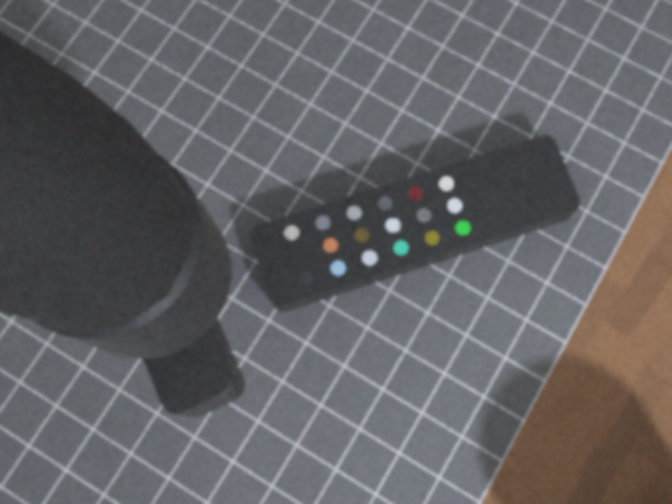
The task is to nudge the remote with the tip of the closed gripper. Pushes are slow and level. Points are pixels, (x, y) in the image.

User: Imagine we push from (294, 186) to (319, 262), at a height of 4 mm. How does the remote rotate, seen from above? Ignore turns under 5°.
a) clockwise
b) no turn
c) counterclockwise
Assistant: c
